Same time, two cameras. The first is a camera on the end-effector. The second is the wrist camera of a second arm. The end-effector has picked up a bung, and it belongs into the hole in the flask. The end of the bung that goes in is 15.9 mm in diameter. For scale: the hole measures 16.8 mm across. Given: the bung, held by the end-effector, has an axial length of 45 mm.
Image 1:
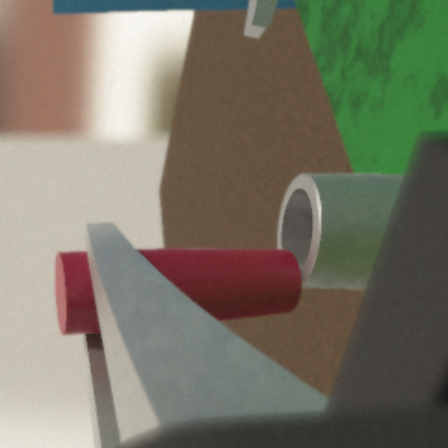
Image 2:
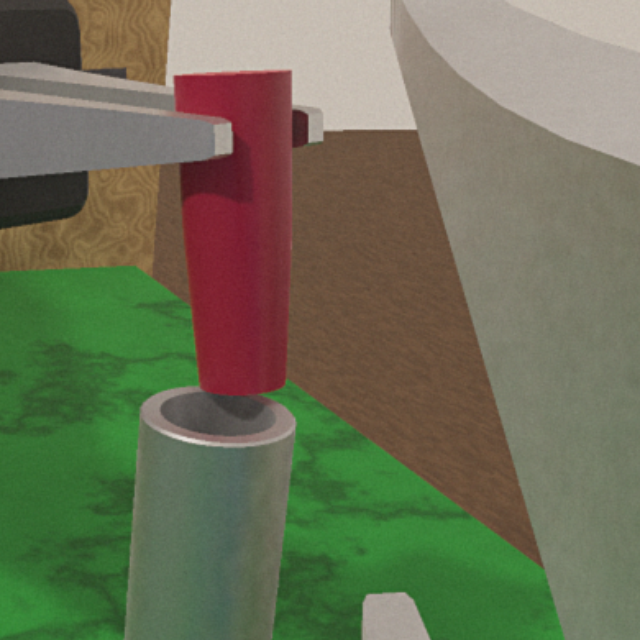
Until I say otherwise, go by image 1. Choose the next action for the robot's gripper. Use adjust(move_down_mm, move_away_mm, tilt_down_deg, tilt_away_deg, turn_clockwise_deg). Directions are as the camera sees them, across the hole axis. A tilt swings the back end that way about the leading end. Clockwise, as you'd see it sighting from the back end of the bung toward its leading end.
adjust(-10.1, -1.1, -4, 8, 0)
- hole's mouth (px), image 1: [296, 231]
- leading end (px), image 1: [284, 281]
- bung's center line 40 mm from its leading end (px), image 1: [87, 292]
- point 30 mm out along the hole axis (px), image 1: [141, 228]
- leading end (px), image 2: [242, 384]
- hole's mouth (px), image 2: [218, 413]
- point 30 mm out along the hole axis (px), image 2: [236, 208]
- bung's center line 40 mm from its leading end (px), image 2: [233, 112]
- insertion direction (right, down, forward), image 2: [-0.07, 0.93, 0.35]
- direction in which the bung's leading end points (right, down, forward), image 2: [0.04, 0.97, 0.25]
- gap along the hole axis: 1.2 mm
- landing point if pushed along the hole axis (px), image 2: [241, 391]
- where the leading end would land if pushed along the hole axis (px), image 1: [291, 281]
